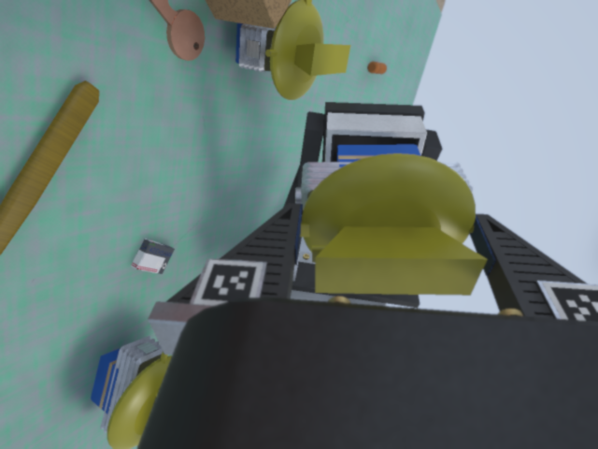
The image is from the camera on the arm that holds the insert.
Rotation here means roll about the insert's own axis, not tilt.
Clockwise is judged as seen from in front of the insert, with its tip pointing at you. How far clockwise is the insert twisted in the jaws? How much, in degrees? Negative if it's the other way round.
+1.8
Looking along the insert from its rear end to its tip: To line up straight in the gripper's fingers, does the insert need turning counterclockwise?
No
